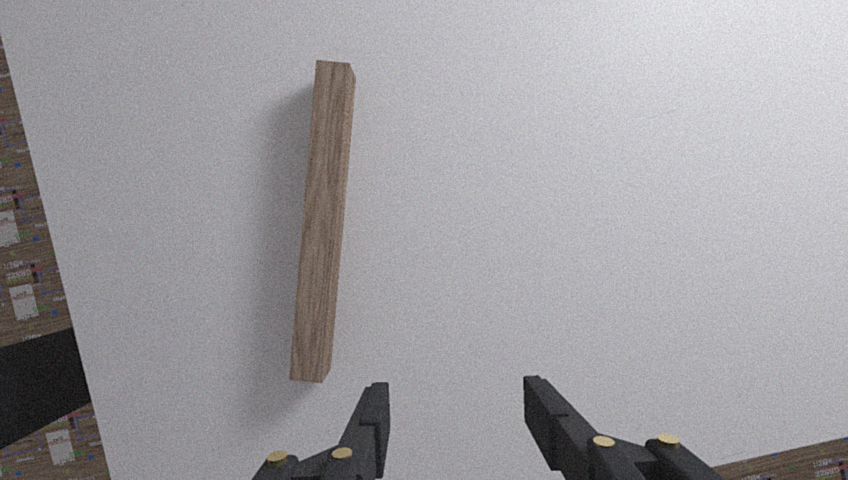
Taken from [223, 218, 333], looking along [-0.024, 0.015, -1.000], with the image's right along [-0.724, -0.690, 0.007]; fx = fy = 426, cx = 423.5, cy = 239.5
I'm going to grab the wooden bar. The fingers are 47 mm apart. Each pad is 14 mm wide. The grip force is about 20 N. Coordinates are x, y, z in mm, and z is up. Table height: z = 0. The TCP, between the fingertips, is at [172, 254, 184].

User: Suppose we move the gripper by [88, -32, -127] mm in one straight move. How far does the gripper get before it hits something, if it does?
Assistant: All the way

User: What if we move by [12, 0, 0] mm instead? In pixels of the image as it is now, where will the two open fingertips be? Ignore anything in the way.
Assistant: [364, 383] and [498, 377]

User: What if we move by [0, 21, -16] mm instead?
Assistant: [355, 427] and [475, 421]
